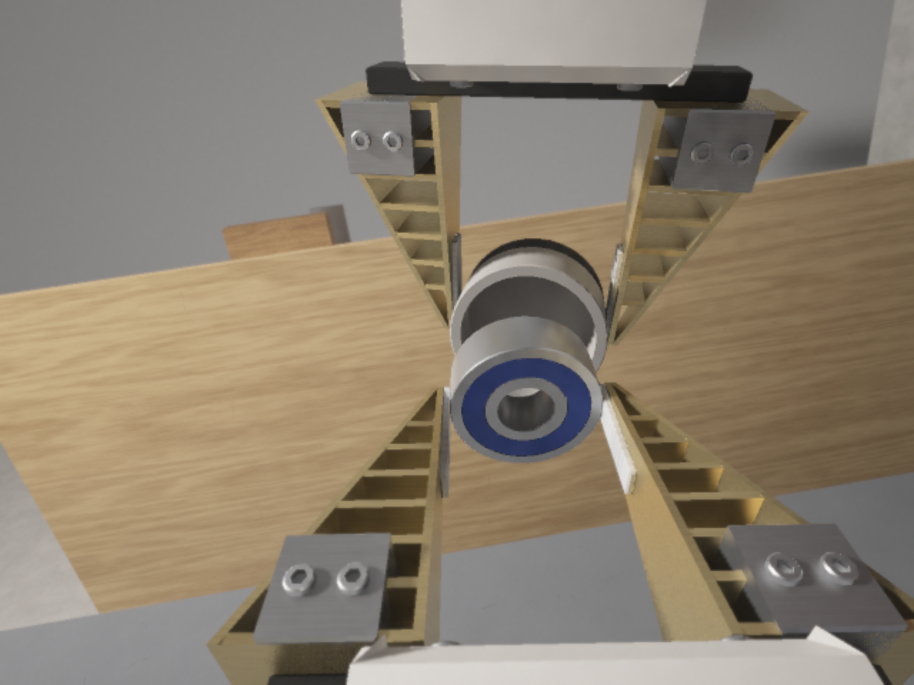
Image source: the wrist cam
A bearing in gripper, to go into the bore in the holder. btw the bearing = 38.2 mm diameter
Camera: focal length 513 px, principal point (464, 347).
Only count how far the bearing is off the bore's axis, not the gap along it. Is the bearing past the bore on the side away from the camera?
Yes

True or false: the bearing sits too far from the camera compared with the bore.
True

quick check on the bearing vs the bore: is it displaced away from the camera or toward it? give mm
away from the camera, 5.1 mm

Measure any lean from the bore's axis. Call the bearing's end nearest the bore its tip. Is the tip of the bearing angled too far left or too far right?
Too far left

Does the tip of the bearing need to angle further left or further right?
Further right

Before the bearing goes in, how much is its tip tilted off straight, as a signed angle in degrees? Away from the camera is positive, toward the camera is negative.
-4°
